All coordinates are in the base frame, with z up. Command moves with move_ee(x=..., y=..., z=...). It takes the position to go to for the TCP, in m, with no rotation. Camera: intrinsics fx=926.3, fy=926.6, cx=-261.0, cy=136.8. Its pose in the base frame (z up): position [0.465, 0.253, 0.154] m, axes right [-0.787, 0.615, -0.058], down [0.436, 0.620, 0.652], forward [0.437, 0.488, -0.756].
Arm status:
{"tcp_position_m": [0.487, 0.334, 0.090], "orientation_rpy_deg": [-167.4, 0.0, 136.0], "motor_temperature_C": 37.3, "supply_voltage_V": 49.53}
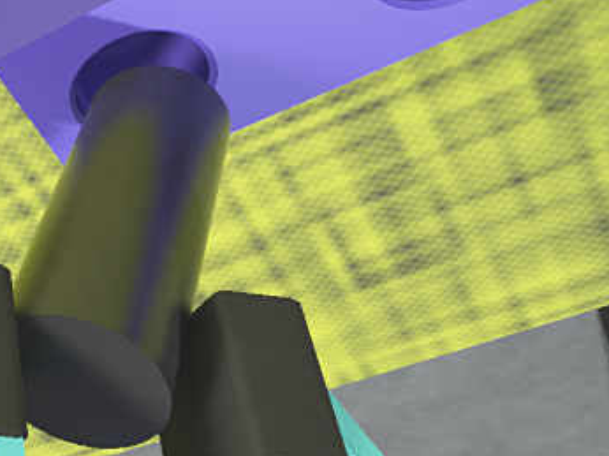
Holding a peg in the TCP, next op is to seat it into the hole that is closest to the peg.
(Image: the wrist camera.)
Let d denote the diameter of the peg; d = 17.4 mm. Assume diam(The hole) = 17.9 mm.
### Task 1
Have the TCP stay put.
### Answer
move_ee(x=0.487, y=0.334, z=0.090)
